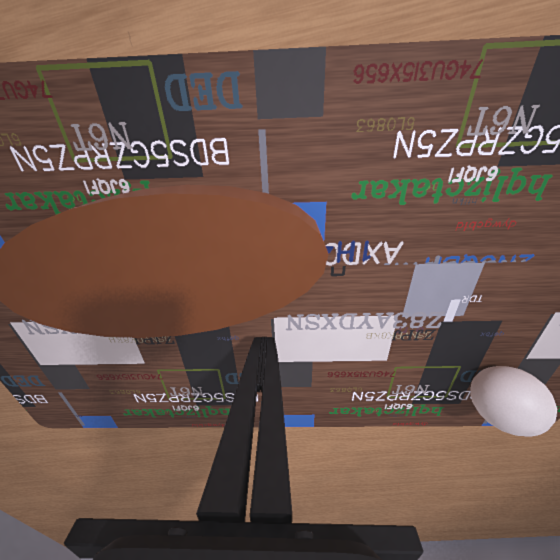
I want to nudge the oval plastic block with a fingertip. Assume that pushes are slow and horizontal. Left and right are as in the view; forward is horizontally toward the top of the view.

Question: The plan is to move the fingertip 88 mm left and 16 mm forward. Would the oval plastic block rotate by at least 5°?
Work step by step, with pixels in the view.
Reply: The push goes from (264, 339) to (112, 317).
In the view, it goes mostly left.
The center of mass is at (162, 267). Projected to the push's height, it's at (159, 270).
The push's line passes below the center of mass.
Pushing left, below the center of mass, turns it clockwise.
Answer: Yes
